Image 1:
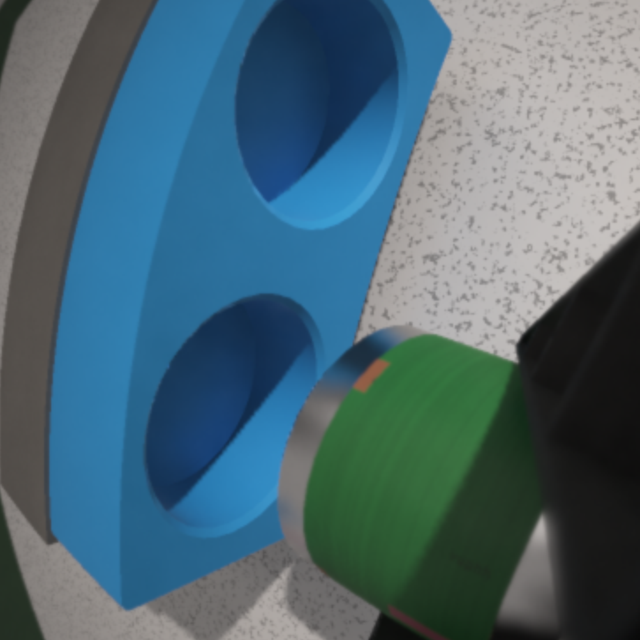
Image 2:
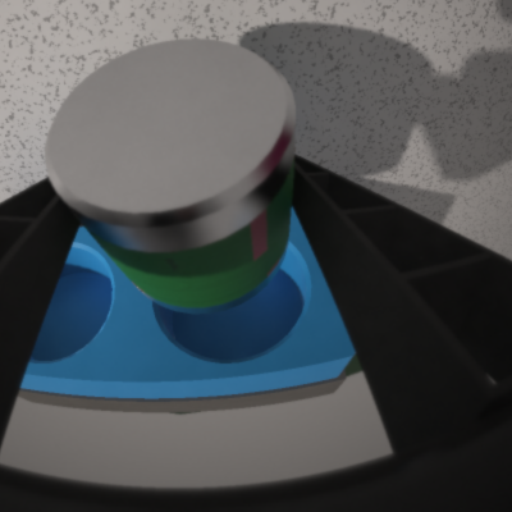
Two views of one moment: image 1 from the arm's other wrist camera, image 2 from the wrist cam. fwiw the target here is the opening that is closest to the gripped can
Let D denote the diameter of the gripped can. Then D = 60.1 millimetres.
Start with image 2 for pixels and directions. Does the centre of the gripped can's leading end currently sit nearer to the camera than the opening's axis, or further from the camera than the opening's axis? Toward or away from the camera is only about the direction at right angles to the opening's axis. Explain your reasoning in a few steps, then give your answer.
Image 2: leading end at (203, 234), opening at (230, 287)
Image 1: leading end at (367, 446), opening at (248, 421)
Let g be the gap along the axis, d the offset away from image 2's camera, and s the offset to the right in image 2
s ≈ -4.5 mm
In image 2 it looks 20.5 mm out along the axis: 0.46 g + 0.89 d + 0.03 s = 20.5
In image 1 it looks 27.7 mm out along the axis: 0.78 g + 0.52 d + 0.34 s = 27.7
Solving: g = 33.6 mm, d = 5.8 mm
So: further
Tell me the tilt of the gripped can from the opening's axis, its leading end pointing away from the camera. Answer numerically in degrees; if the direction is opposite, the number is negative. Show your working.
If it were straight, the gripped can would be seen about 36° from end-on
It's seen about 29° from end-on
Its rear end leans 36 - 29 = 7° nearer to the camera, so its leading end points further from the camera
So: 7
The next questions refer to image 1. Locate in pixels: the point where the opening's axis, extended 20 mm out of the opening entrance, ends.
(305, 450)
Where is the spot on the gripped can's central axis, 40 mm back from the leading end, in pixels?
(518, 521)
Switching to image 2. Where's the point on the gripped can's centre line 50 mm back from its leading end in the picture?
(172, 140)
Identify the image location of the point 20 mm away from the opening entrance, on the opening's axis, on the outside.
(224, 263)
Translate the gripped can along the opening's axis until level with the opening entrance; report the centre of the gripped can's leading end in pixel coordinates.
(216, 277)
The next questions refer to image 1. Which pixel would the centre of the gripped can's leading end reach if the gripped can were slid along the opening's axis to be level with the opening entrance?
(265, 400)
